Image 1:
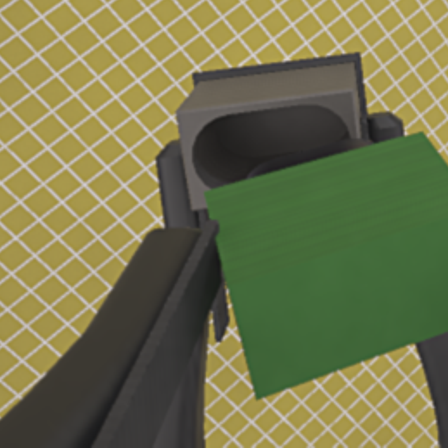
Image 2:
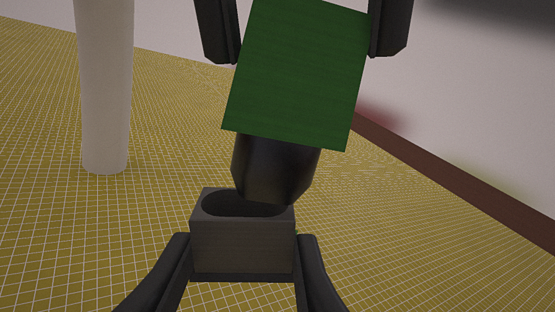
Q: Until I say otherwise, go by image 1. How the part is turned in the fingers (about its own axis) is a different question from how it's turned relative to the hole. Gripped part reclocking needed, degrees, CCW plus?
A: -13.8°

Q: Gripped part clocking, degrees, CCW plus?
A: +13.8°

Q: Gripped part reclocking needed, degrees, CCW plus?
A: -13.8°

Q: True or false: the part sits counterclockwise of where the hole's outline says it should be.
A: True.

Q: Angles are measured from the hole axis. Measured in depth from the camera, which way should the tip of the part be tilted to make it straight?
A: Toward the camera

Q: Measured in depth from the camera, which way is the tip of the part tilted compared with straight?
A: Away from the camera

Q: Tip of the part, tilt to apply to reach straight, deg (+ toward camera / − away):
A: 8.6°

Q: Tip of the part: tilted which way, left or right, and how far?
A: 8.5° to the left

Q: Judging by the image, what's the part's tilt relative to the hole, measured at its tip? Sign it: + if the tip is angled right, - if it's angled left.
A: -8.5°

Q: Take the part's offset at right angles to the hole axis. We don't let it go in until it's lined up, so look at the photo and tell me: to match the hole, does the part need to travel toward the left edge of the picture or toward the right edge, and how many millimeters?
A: Toward the left edge, 7.4 mm

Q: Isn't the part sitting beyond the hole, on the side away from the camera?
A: Yes
